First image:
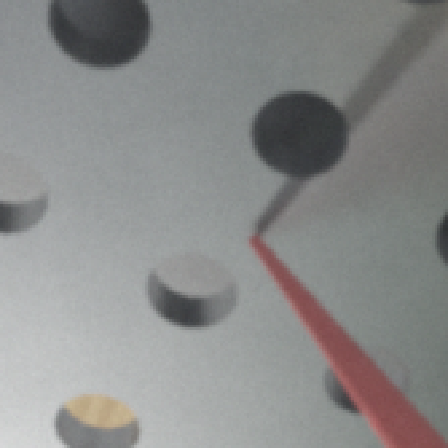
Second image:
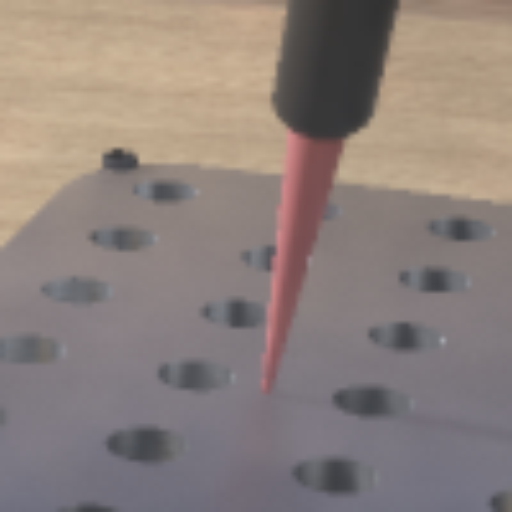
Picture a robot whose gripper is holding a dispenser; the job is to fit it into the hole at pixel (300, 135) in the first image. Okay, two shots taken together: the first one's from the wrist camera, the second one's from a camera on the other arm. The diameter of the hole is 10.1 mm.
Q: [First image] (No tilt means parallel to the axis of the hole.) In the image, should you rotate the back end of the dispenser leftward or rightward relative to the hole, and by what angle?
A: Leftward, 30°

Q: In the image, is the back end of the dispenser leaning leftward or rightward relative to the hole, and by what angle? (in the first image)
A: Rightward, 30°

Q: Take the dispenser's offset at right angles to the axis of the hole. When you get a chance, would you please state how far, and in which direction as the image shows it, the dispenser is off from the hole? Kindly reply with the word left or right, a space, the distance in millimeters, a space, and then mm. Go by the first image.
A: left 4.1 mm

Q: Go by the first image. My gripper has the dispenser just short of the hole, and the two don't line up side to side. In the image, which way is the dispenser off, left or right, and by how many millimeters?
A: Left, 4.1 mm

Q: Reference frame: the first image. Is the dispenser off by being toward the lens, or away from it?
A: Away from the lens, 12.7 mm.

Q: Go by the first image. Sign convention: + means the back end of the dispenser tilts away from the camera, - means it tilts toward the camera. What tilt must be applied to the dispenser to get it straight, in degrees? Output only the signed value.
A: -6

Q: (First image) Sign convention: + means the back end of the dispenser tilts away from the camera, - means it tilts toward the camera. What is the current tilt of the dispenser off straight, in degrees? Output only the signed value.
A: +6

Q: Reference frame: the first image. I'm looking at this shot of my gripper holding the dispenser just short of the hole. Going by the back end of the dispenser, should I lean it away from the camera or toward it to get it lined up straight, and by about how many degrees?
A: Toward the camera, 6°
